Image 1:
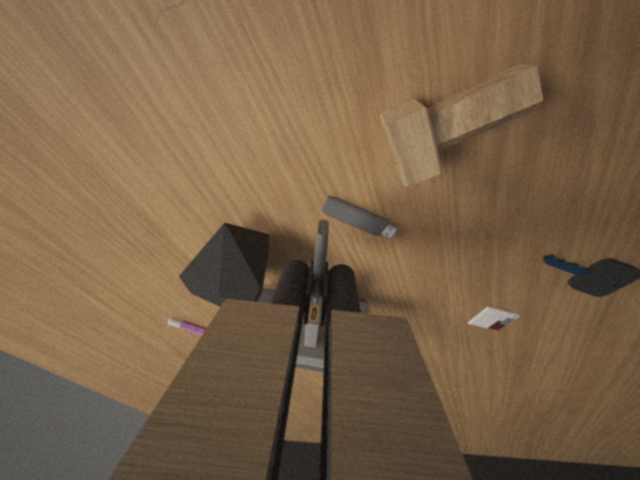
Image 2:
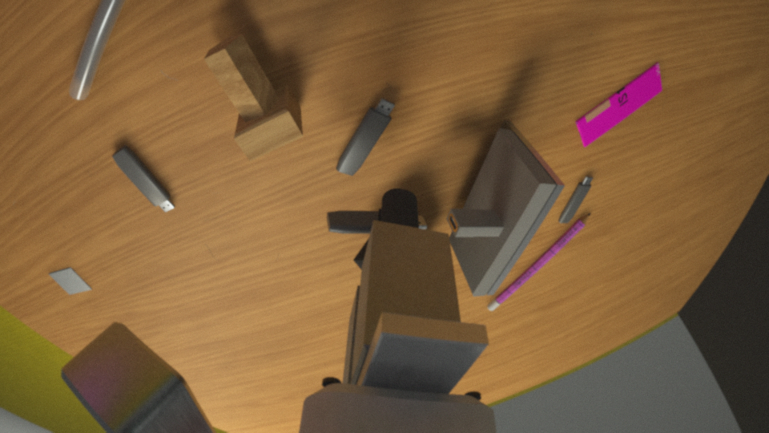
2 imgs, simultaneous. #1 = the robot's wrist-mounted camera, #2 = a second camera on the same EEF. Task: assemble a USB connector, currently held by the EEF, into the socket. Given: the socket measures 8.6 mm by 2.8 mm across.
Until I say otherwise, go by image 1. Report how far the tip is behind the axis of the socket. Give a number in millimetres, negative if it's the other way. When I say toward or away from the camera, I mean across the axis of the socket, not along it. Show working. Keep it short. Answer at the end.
Image 1: tip at [316, 297], socket at [314, 313]
Image 2: tip at [424, 222], socket at [453, 222]
Let g be the gap along the axis, d the offset away from image 1's camera, and s the offset to the right in image 1
s ≈ 0.4 mm
In image 1 it looks 8.1 mm out along the axis: 0.54 g + 0.84 d = 8.1
In image 2 it looks 13.5 mm out along the axis: 0.88 g + 0.36 d - 0.31 s = 13.5
Solving: g = 15.7 mm, d = -0.4 mm
Answer: -0.4
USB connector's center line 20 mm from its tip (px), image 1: [319, 270]
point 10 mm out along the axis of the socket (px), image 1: [315, 303]
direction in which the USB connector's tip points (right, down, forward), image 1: [-0.06, 0.77, 0.63]
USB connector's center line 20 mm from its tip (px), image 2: [383, 222]
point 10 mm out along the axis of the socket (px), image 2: [434, 222]
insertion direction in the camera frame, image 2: [0.95, 0.01, 0.31]
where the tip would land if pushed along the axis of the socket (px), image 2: [453, 222]
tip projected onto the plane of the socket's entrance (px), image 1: [314, 314]
